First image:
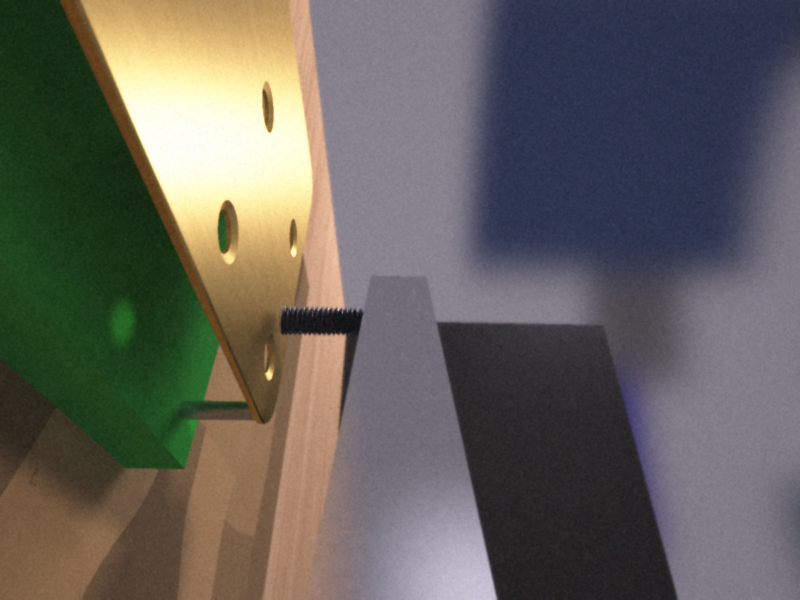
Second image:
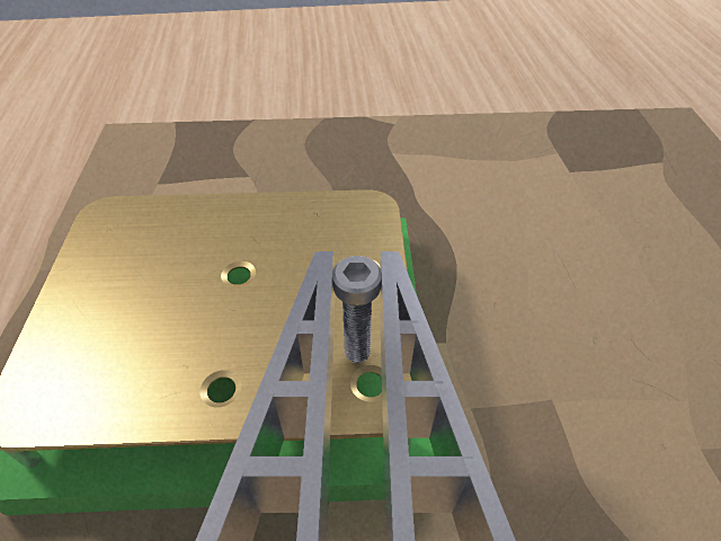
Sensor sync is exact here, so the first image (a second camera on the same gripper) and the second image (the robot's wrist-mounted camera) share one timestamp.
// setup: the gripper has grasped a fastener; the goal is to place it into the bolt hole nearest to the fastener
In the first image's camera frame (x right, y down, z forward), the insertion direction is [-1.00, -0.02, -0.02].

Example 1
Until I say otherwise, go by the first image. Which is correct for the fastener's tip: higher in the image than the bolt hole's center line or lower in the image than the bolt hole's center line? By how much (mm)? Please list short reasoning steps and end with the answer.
Tip at (282, 320), bolt hole at (270, 356)
Gap along the axis ≈ 2.2 mm
Pushed straight in, it lands at (273, 320)
Its miss has a component of 36.7 px up in the image
Scale that way ≈ 3.81 px/mm
Offset = 36.7 / 3.81 = 9.6 mm
Answer: 9.6 mm higher
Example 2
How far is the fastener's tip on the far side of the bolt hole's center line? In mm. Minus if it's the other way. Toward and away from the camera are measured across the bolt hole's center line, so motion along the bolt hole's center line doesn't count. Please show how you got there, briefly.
The first image: tip at (282, 320), bolt hole at (270, 356)
The second image: tip at (357, 352), bolt hole at (370, 382)
Let g be the gap along the axis, d the offset away from the first image's camera, and s the offset downward in the first image
s ≈ -9.6 mm
In the first image it looks 2.6 mm out along the axis: 0.97 g + 0.23 d + 0.01 s = 2.6
In the second image it looks -4.3 mm across the axis (right is positive): 0.78 d + 0.63 s = -4.3
Solving: g = 2.2 mm, d = 2.2 mm
Answer: 2.2
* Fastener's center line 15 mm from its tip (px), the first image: (338, 321)
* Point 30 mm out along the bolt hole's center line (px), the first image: (385, 358)
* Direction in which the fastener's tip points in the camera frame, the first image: [-1.00, -0.02, -0.02]
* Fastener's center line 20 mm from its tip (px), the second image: (357, 314)
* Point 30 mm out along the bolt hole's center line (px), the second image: (372, 325)
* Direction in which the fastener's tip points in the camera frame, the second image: [0.00, 0.66, 0.75]
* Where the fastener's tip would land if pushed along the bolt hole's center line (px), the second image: (357, 356)
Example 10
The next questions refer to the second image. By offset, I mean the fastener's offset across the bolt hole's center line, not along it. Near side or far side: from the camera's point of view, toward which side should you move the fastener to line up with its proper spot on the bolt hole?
Near side
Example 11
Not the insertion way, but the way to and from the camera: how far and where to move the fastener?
9.0 mm closer to the camera
